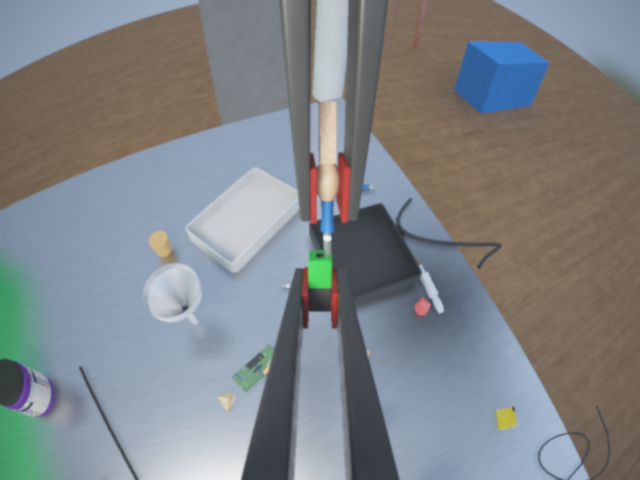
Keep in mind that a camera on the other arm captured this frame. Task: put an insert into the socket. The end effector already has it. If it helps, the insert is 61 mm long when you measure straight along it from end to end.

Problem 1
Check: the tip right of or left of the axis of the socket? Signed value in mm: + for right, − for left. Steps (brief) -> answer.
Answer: Tip at (327, 254), socket at (320, 255)
Gap along the axis ≈ 0.2 mm
Pushed straight in, it lands at (327, 255)
Its miss has a component of 7.5 px right
Scale that way ≈ 2.44 px/mm
Offset = 7.5 / 2.44 = 3.1 mm
Answer: 3.1
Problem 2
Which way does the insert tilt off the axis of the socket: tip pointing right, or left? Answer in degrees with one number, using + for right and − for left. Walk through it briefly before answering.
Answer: Tip at (327, 254)
50 mm back along its center line: (327, 130)
If it were straight, that would be at (328, 130)
The difference has a component of 1.3 px left
At about 2.71 px/mm, that's 1.3 / 2.71 = 0.5 mm
Its rear end leans asin(0.5 / 50) = 1° that way, so its tip points right
Answer: 1
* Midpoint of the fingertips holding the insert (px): (327, 212)
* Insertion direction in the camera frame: [0.00, 0.93, 0.36]
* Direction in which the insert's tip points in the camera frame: [0.01, 0.93, 0.37]
